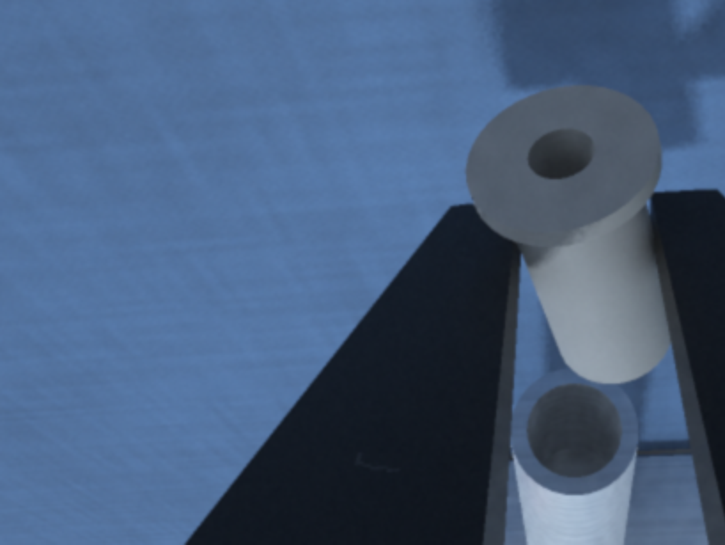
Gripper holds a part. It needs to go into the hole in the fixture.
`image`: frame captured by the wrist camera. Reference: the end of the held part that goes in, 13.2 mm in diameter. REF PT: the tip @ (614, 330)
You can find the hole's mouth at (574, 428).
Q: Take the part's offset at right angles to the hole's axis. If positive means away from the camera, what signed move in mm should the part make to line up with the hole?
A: +3.2 mm
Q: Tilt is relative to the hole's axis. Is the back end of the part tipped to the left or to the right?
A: left
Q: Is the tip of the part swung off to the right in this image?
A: Yes.
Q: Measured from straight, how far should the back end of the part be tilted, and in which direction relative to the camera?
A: 5°, toward the camera
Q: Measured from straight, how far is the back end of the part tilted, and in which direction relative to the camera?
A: 5°, away from the camera
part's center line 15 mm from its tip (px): (590, 250)
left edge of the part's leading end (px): (557, 334)
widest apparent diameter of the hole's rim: 95 px
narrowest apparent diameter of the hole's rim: 94 px
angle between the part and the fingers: 69 degrees
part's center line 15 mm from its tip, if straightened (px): (619, 260)
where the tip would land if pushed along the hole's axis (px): (606, 451)
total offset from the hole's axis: 5.8 mm
